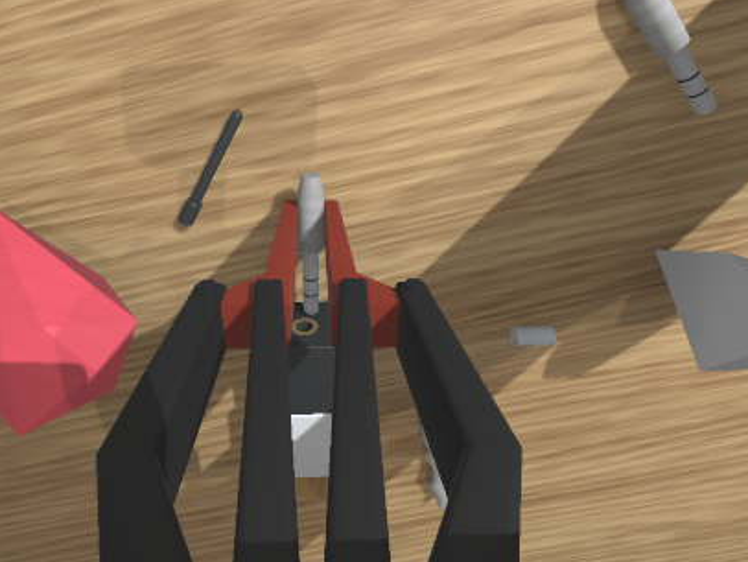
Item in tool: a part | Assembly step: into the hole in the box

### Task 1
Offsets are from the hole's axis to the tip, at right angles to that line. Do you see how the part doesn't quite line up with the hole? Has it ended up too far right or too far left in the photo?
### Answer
It's ended up too far right.
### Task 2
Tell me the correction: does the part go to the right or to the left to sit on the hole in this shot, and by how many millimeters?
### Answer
To the left, 2.9 millimeters
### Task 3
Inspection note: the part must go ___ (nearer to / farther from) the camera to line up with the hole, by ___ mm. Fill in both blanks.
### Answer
Nearer to, 7.4 mm
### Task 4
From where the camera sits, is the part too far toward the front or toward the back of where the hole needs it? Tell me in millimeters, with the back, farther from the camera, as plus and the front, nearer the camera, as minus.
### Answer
+7.4 mm
